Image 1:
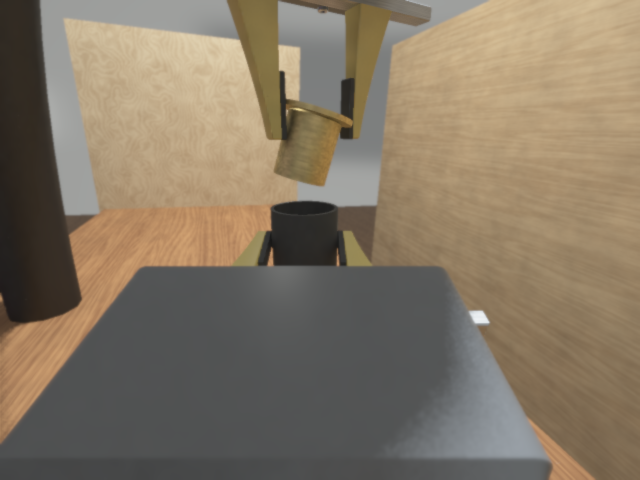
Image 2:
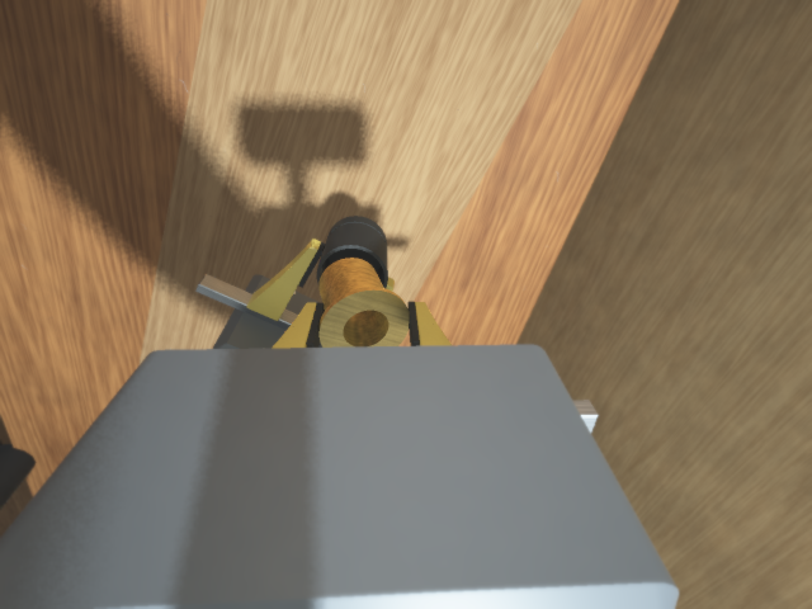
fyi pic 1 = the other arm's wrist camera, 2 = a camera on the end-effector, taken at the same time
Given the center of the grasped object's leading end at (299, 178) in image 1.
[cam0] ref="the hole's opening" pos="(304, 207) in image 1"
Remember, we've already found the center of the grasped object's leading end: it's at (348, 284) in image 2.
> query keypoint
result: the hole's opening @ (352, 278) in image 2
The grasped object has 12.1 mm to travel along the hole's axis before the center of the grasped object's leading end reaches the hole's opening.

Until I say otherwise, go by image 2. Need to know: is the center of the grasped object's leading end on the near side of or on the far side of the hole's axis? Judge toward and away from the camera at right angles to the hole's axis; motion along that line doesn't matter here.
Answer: near side
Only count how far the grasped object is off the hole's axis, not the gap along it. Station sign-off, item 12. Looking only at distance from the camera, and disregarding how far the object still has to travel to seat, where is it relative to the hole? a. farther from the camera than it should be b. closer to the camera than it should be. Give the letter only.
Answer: b
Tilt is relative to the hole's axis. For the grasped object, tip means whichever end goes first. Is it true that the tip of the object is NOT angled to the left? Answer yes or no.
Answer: no
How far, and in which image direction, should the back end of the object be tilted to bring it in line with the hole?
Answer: 16.3° to the left
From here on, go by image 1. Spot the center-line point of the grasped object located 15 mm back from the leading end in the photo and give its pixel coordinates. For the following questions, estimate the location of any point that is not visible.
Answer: (308, 144)
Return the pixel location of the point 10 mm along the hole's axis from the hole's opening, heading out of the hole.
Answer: (304, 184)
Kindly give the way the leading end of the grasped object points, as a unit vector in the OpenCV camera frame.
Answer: [-0.28, 0.93, 0.25]
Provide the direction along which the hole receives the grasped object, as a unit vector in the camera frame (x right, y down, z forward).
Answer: [0.00, 0.95, 0.32]
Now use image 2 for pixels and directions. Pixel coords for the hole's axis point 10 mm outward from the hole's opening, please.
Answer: (350, 289)
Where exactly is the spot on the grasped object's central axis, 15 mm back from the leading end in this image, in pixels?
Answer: (357, 305)
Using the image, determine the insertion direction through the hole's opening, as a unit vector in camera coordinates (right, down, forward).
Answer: [-0.05, -0.52, 0.85]
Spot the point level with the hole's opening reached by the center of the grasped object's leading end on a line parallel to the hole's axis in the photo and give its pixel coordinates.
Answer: (350, 270)
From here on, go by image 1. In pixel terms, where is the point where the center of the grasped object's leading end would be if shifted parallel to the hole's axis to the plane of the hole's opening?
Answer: (299, 205)
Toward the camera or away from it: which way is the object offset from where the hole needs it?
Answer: Away
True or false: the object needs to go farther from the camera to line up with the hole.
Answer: False
